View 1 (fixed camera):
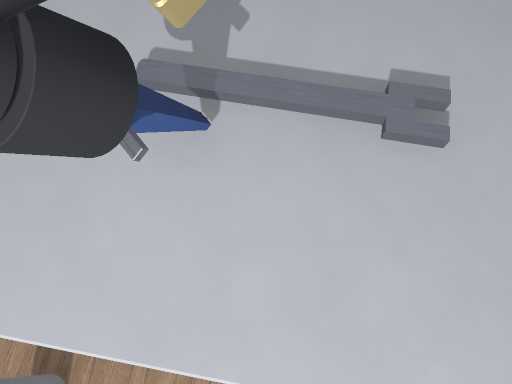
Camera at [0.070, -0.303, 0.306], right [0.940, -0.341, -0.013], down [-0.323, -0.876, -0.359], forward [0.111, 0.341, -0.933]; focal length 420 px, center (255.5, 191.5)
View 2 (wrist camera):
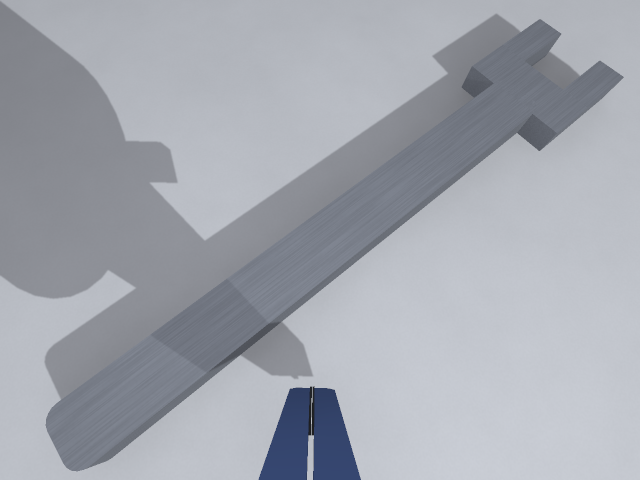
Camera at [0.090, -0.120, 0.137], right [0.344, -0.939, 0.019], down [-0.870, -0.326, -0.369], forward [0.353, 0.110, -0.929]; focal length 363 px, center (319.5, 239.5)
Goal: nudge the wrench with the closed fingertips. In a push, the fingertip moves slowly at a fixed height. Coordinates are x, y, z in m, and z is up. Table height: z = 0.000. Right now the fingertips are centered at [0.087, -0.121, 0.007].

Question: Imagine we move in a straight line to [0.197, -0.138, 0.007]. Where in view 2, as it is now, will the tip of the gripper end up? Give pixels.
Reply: [439, 150]

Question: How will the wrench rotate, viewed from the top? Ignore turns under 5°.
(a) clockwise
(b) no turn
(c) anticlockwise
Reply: b

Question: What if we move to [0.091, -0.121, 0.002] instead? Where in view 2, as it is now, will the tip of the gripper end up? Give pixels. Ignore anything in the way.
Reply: [315, 384]

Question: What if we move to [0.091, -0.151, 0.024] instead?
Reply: [416, 425]

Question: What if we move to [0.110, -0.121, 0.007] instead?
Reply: [334, 329]
